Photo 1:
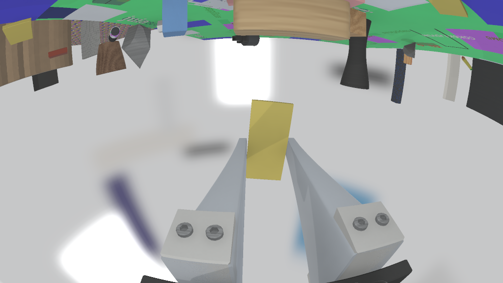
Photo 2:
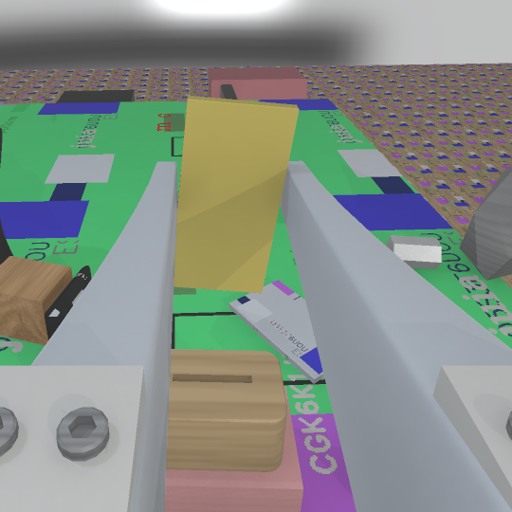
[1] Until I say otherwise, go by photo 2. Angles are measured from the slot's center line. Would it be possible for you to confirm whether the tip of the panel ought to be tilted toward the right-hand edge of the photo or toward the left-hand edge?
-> It ought to be tilted toward the right-hand edge.
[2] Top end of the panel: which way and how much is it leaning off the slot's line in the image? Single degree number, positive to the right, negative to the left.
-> 6°
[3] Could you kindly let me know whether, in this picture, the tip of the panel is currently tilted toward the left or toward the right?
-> The tip is tilted toward the left.
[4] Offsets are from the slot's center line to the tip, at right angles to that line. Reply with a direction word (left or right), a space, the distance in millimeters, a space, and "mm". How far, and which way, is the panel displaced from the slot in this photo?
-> right 0.7 mm
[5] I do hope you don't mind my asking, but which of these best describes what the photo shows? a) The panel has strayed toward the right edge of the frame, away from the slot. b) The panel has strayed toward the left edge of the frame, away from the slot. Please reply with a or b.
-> a
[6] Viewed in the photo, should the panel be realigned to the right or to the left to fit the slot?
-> Left
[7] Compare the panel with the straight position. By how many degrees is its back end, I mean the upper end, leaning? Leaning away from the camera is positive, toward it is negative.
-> -2°
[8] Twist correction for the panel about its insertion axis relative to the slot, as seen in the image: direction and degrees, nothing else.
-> clockwise 2°
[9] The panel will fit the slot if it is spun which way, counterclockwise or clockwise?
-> clockwise
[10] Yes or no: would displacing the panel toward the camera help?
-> No
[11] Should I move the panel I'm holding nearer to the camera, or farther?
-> I should move it farther.
